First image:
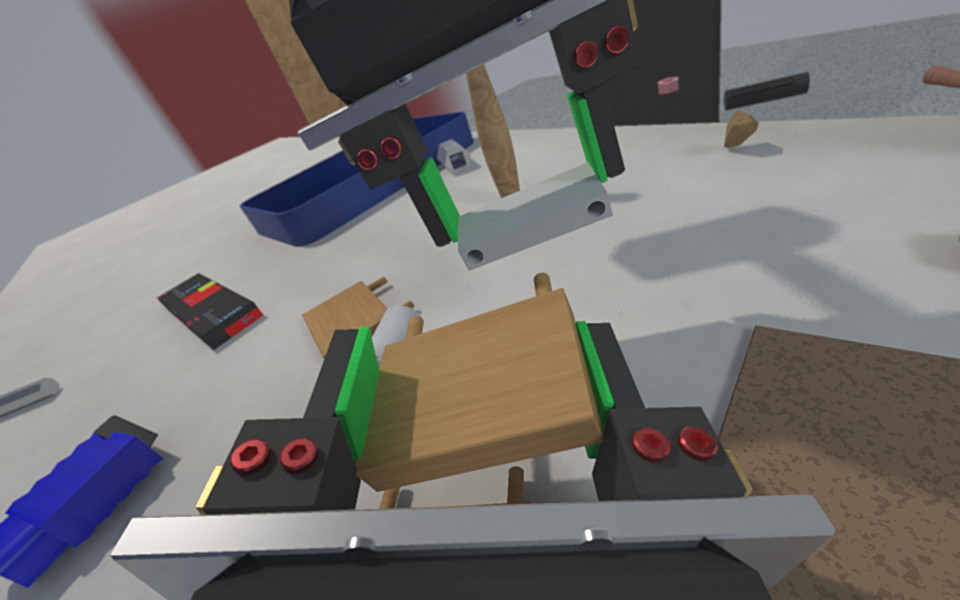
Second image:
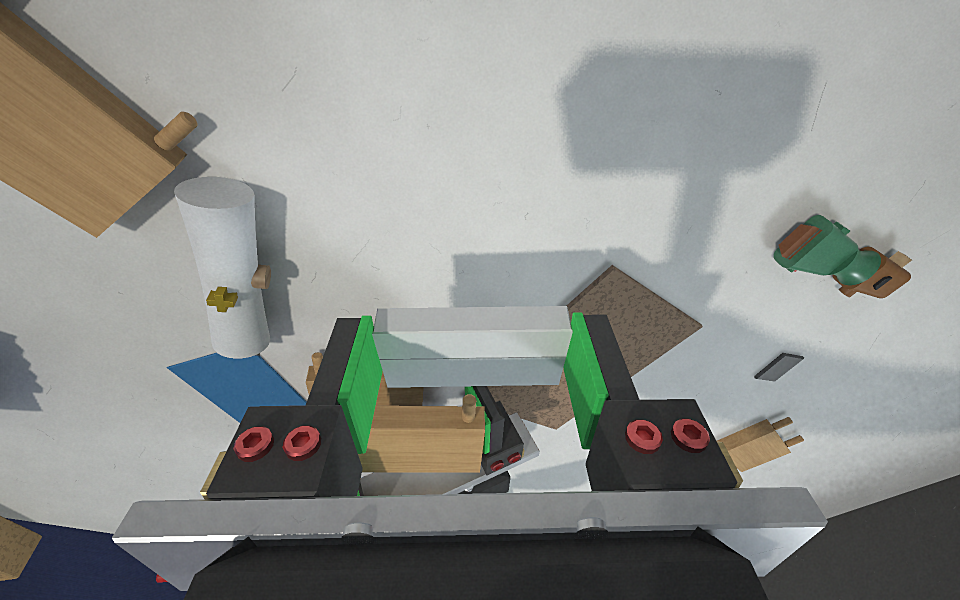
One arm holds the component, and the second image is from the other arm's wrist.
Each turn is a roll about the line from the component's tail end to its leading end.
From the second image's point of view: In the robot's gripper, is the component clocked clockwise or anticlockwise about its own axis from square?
clockwise
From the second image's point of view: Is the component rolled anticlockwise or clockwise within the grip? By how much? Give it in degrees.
clockwise, 23 degrees
